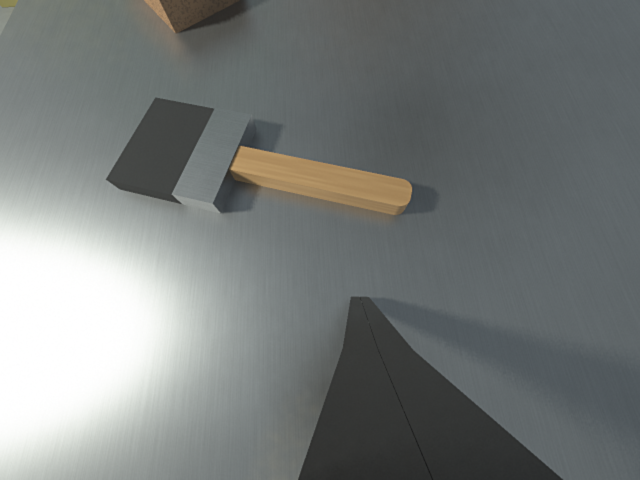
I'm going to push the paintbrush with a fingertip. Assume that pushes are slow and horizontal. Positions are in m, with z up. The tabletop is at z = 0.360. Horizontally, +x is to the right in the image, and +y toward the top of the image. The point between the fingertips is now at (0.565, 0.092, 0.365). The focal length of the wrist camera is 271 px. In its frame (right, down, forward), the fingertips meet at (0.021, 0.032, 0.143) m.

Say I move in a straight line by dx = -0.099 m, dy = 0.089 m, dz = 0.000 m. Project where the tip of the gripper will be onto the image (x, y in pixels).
(198, 161)

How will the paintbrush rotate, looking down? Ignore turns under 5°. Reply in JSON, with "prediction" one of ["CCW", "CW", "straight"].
{"prediction": "CW"}
